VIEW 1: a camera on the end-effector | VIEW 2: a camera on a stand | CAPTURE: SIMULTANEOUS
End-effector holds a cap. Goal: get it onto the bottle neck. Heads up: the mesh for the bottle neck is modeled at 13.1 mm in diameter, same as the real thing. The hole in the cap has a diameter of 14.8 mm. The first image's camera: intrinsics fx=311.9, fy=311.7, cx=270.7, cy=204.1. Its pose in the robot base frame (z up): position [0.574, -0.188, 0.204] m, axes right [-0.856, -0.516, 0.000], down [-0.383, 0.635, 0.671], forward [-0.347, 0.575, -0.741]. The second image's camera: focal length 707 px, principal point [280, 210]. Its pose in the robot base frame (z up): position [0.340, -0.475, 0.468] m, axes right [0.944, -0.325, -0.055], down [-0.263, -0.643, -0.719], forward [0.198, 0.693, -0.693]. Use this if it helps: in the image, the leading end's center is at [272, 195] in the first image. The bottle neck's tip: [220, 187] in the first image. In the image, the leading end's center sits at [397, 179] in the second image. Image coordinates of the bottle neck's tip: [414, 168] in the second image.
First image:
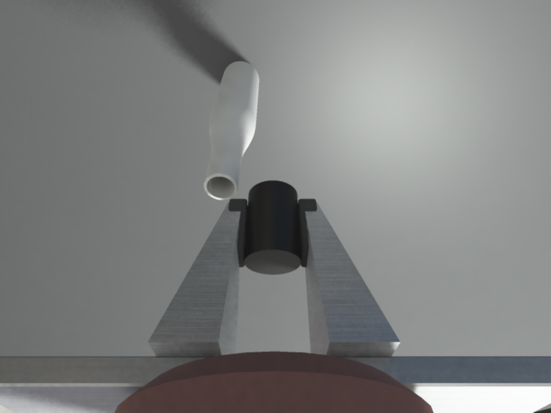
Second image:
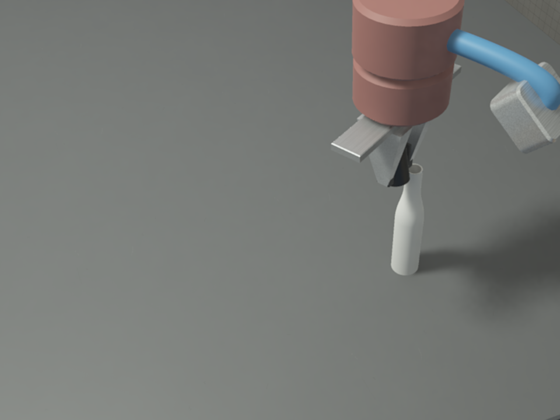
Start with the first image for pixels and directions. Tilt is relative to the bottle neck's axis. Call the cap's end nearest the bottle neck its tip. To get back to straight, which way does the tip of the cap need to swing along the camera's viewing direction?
Away from the camera
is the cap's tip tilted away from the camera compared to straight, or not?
no
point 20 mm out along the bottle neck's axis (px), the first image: [213, 225]
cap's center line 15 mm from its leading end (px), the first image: [272, 228]
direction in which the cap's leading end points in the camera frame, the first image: [0.01, -0.81, 0.59]
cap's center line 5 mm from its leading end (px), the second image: [396, 174]
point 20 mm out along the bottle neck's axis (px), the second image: [416, 148]
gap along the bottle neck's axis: 2.0 mm
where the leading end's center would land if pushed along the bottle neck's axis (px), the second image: [397, 181]
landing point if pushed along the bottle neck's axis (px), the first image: [272, 192]
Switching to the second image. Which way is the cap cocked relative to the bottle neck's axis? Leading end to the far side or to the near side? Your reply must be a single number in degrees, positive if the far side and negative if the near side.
-6
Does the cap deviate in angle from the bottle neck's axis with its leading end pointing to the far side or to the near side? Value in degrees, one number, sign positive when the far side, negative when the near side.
-6
